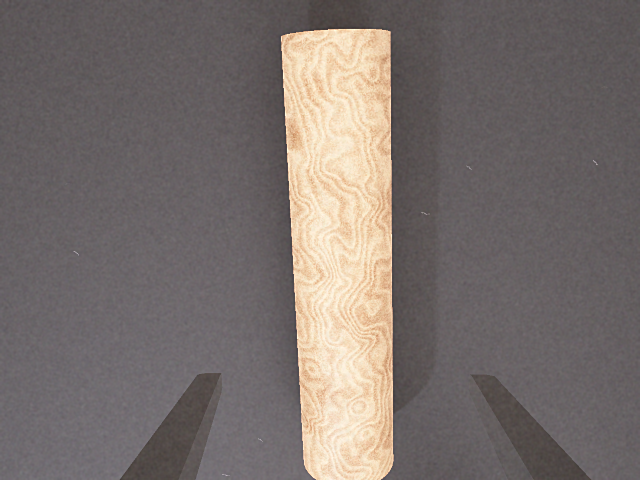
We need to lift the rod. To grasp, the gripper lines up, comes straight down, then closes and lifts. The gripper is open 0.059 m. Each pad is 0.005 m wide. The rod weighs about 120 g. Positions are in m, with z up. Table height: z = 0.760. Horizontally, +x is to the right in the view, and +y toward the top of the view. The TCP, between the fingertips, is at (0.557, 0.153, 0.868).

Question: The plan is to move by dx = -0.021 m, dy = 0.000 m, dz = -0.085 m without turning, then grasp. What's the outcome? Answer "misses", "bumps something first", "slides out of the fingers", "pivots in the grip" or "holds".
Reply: bumps something first

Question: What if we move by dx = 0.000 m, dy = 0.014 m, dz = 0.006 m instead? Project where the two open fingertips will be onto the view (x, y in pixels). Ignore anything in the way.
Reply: (214, 337) and (480, 338)

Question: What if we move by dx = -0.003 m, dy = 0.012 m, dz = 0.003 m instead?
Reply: (205, 340) and (463, 342)

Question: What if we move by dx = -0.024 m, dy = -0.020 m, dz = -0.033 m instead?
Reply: (165, 387) and (359, 388)

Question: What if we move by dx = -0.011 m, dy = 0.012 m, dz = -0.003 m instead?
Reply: (175, 328) and (423, 330)

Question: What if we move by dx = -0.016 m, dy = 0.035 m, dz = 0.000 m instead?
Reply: (143, 236) and (408, 238)
